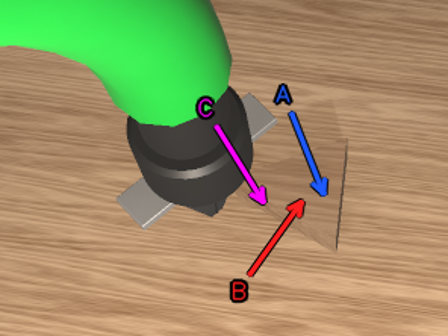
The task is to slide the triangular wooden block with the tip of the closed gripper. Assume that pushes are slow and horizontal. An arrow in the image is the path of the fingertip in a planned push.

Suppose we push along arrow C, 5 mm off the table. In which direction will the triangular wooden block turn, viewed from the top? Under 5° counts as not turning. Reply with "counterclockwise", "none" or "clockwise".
counterclockwise
